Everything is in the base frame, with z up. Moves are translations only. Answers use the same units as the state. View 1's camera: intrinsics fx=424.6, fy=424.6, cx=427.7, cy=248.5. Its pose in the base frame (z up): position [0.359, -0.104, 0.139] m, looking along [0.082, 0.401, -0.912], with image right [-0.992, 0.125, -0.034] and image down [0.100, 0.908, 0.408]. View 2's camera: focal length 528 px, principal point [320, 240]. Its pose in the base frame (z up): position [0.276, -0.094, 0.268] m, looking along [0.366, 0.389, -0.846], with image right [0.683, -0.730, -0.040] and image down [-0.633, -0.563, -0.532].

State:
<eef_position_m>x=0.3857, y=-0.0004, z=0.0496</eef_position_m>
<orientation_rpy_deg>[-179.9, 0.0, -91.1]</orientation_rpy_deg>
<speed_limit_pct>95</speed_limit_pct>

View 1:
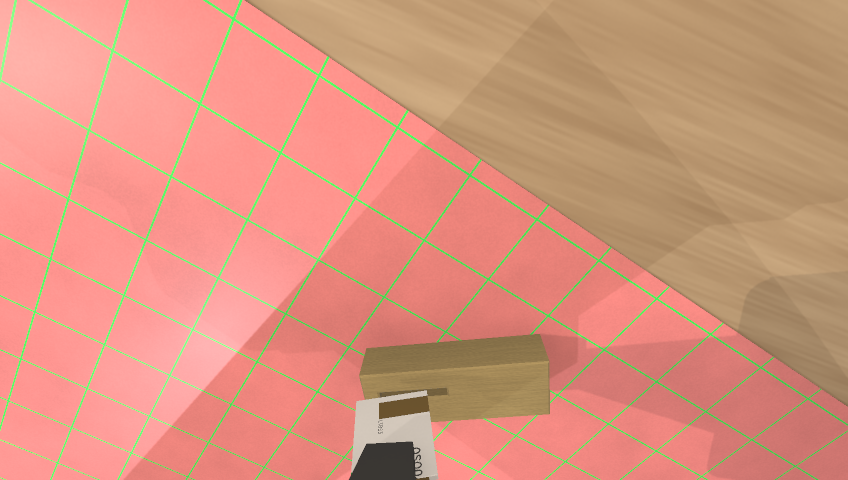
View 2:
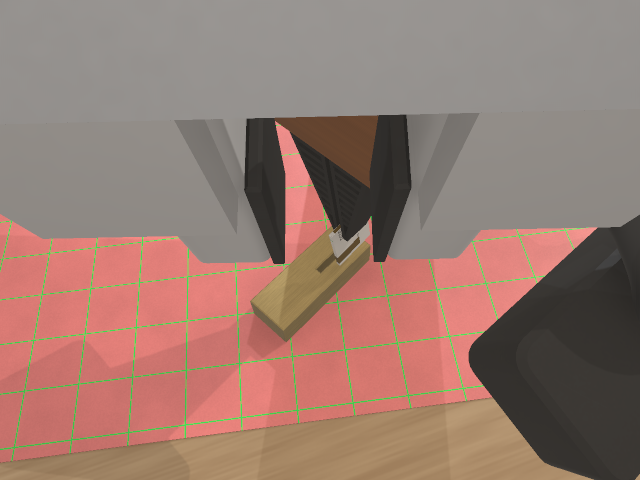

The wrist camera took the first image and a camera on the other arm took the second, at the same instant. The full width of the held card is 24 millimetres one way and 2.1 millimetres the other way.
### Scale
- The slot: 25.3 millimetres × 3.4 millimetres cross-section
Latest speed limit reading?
95%
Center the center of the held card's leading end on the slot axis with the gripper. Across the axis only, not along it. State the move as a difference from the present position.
x=-0.0052, y=0.0097, z=0.0000
